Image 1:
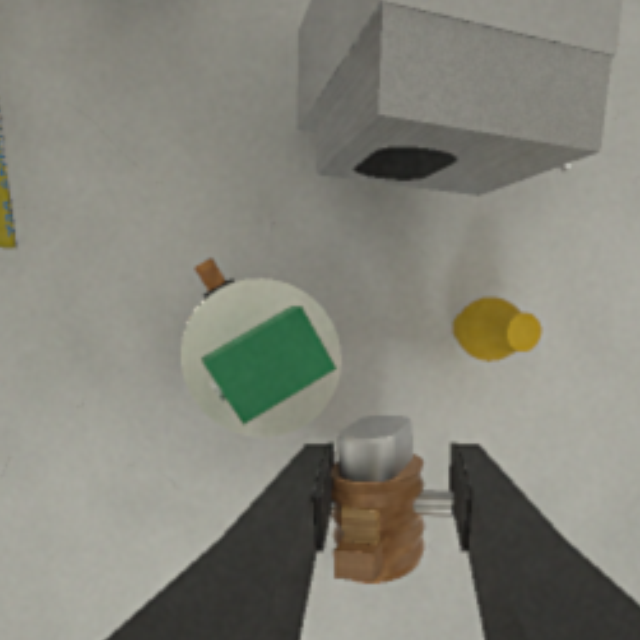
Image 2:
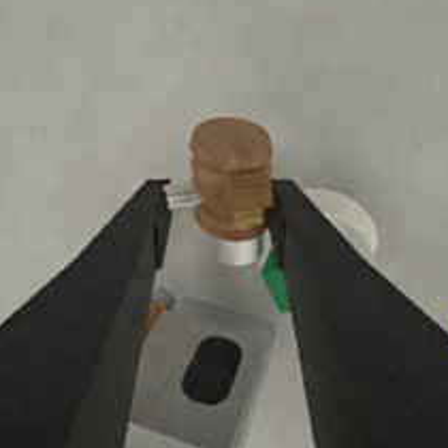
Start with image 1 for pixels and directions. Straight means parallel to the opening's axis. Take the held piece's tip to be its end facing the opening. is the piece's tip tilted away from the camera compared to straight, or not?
no
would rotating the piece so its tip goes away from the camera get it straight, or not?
yes
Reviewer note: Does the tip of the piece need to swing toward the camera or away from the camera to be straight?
The tip needs to swing 1.9° away from the camera.
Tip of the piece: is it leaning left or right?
Left.
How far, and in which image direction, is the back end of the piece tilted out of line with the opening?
4.5° to the right
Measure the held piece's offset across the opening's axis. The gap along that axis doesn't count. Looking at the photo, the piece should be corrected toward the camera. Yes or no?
Yes
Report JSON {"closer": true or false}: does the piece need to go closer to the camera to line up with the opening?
{"closer": true}
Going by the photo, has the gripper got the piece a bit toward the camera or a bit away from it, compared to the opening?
A bit away from the camera, 2.4 mm.
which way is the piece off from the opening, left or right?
left
